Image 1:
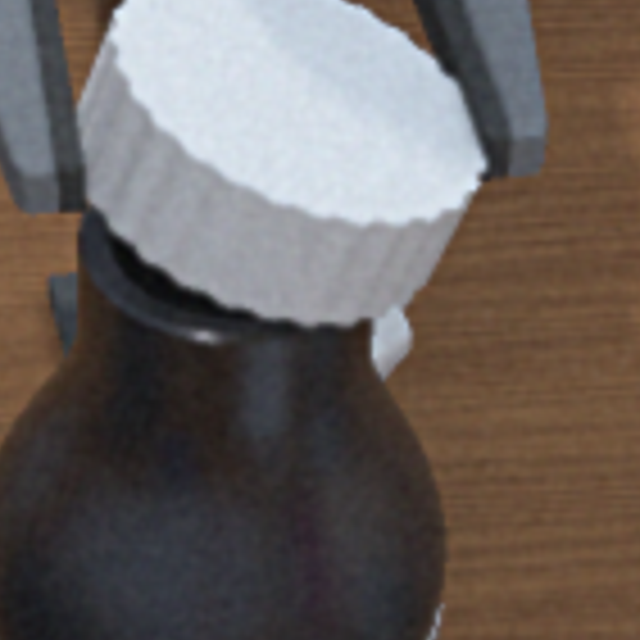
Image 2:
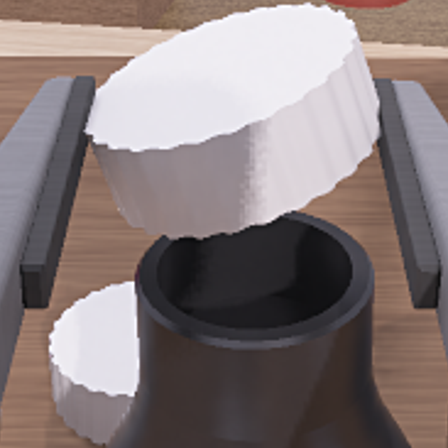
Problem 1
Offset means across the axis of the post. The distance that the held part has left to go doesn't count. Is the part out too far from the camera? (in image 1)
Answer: No
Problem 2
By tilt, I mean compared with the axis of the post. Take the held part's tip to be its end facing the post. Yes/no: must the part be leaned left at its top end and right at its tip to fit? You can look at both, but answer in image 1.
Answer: yes
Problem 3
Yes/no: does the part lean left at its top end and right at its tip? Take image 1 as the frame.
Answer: no
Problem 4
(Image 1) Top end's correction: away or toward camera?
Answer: toward
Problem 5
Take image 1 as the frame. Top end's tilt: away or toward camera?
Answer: away
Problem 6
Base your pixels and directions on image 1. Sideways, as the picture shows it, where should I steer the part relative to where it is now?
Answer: Further left
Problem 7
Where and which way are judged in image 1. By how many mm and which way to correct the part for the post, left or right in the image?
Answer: 2.0 mm left
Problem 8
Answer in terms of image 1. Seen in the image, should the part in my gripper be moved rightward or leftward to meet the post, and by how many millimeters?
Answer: Leftward, 2.0 mm
